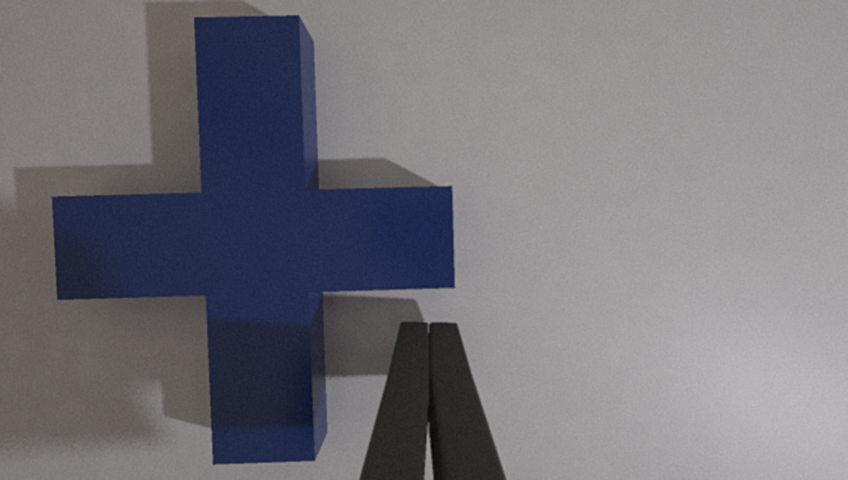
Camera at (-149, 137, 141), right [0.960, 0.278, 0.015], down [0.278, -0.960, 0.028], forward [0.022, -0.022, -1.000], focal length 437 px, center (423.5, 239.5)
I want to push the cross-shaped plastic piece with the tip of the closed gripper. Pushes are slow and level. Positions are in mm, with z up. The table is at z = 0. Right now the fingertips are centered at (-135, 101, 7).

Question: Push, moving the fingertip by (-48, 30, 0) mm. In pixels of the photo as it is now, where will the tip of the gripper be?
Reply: (303, 215)

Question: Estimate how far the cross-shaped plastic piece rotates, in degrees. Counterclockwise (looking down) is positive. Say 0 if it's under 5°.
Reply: 19

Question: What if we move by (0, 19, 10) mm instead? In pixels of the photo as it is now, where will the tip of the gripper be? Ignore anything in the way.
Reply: (447, 296)

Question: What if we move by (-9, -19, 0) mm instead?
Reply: (383, 404)
